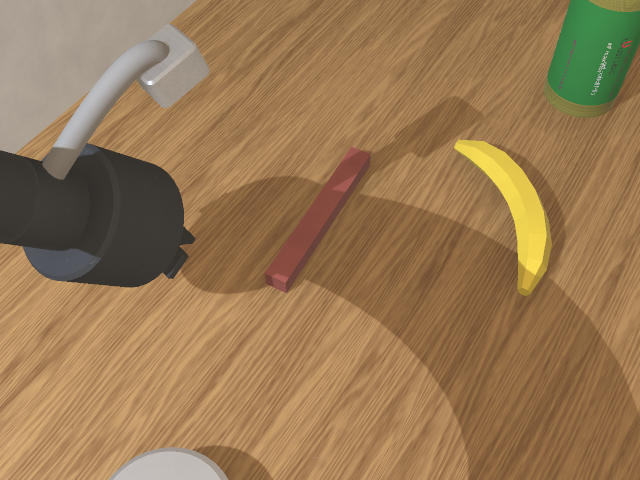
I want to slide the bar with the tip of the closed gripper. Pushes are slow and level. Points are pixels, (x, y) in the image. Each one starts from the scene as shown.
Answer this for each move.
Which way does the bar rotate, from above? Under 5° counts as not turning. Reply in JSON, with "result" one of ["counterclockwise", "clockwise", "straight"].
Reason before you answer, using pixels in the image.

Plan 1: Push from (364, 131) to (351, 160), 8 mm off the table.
Center of mass: (320, 215)
Looking along the push, its line passes 4 mm left of the center of mass.
That leaves almost no lever to turn it.
Answer: {"result": "straight"}

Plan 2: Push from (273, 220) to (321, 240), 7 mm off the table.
Center of mass: (320, 215)
Looking along the push, its line passes 21 mm right of the center of mass.
Pushing on the right turns it counterclockwise.
Answer: {"result": "counterclockwise"}

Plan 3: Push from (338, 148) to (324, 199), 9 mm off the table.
Center of mass: (320, 215)
The line of the push goes through the center of mass.
The fingertip meets that side 74° from head-on, so it slides along it, and the force ends up left of the center of mass.
That turns it clockwise.
Answer: {"result": "clockwise"}

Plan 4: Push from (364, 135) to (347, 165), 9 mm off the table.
Center of mass: (320, 215)
The line of the push goes through the center of mass.
That leaves almost no lever to turn it.
Answer: {"result": "straight"}

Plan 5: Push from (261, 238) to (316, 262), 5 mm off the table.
Center of mass: (320, 215)
Looking along the push, its line passes 40 mm right of the center of mass.
Pushing on the right turns it counterclockwise.
Answer: {"result": "counterclockwise"}

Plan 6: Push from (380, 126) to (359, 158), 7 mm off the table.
Center of mass: (320, 215)
The line of the push goes through the center of mass.
That leaves almost no lever to turn it.
Answer: {"result": "straight"}

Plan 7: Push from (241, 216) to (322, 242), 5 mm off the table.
Center of mass: (320, 215)
Looking along the push, its line passes 23 mm right of the center of mass.
Pushing on the right turns it counterclockwise.
Answer: {"result": "counterclockwise"}

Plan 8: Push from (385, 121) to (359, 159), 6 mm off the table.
Center of mass: (320, 215)
The line of the push goes through the center of mass.
That leaves almost no lever to turn it.
Answer: {"result": "straight"}
